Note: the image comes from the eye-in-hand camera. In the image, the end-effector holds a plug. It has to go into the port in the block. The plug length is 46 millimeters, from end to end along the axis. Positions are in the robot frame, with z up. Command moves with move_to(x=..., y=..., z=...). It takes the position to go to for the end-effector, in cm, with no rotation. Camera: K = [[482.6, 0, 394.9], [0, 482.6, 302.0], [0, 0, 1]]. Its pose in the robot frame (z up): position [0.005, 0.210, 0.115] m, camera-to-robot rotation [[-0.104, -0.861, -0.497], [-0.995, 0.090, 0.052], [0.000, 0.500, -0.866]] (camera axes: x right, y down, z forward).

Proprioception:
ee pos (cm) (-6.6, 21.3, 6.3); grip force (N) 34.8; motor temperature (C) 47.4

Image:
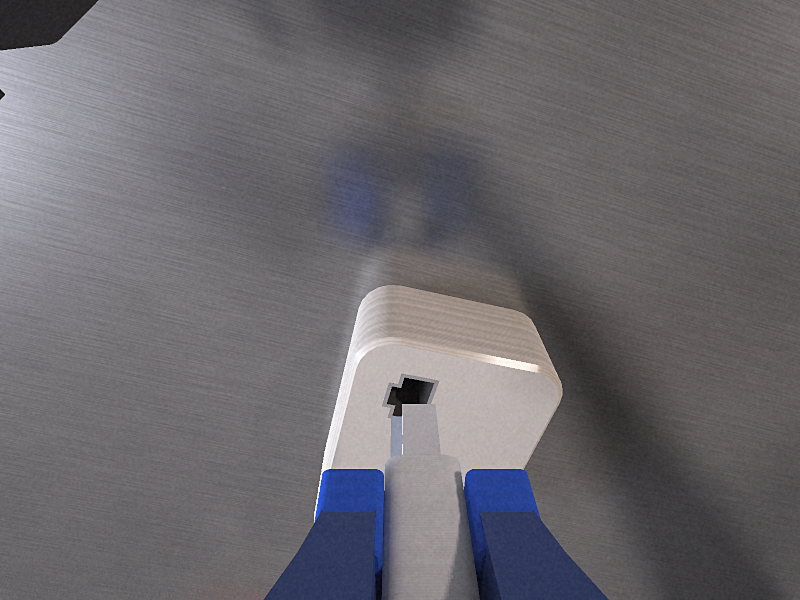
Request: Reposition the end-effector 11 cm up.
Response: move_to(x=-6.6, y=21.3, z=17.3)

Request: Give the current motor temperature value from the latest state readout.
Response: 47.4 C
